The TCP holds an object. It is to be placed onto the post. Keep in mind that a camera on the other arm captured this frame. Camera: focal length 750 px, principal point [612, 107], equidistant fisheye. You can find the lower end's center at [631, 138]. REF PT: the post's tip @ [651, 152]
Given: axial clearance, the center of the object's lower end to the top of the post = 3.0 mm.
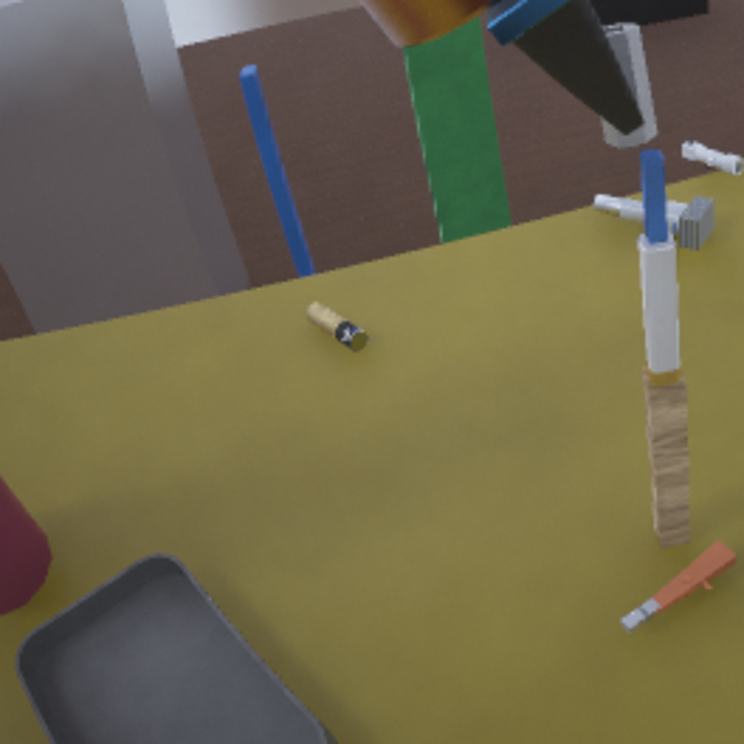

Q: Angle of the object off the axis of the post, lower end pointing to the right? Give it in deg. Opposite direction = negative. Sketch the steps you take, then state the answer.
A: Lower end at [631, 138]
30 mm back along its center line: [614, 42]
If it were straight, that would be at [624, 44]
The difference has a component of 10.7 px to the left
At about 3.48 px/mm, that's 10.7 / 3.48 = 3.1 mm
Its top leans asin(3.1 / 30) = 6° that way, so its lower end points to the right
Answer: 6
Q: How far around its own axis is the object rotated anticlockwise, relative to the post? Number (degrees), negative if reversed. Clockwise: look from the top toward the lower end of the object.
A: -7
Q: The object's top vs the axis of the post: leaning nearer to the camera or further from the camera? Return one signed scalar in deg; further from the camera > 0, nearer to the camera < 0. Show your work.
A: If it were straight, the object would be seen about 64° from end-on
It's seen about 71° from end-on
Its top leans 71 - 64 = 7° further from the camera, so its lower end points nearer to the camera
Answer: 7
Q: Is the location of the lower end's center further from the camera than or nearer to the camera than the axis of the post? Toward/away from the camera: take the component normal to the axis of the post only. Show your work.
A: Lower end at [631, 138], post at [651, 152]
Gap along the axis ≈ 3.0 mm
Pushed straight on, it lands at [632, 147]
Its miss has a component of 6.0 px further from the camera
Scale that way ≈ 1.51 px/mm
Offset = 6.0 / 1.51 = 4.0 mm
Answer: Further
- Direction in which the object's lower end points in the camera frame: [0.18, 0.94, 0.29]
